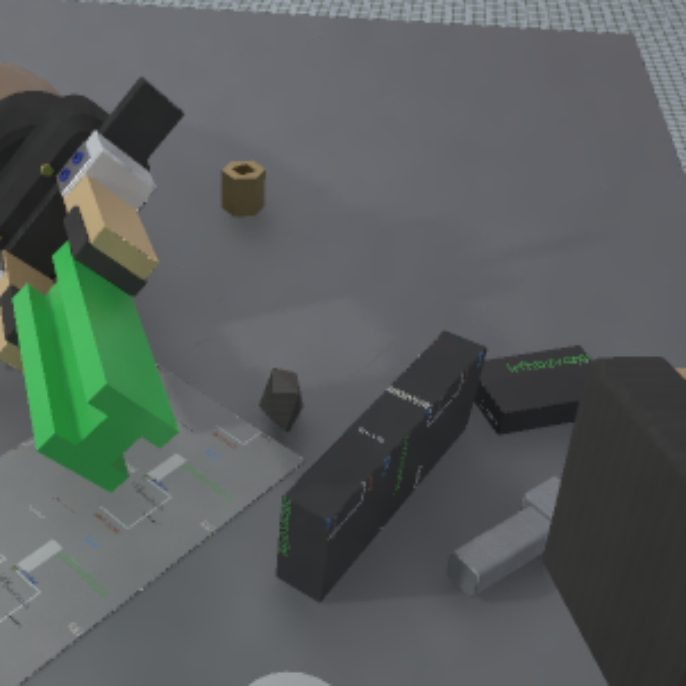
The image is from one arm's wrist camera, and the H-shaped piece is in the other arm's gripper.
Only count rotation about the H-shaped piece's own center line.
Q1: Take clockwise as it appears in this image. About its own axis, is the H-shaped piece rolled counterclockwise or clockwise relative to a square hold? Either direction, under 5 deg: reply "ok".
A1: ok

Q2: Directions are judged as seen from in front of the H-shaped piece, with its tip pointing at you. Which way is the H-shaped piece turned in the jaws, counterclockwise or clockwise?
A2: clockwise
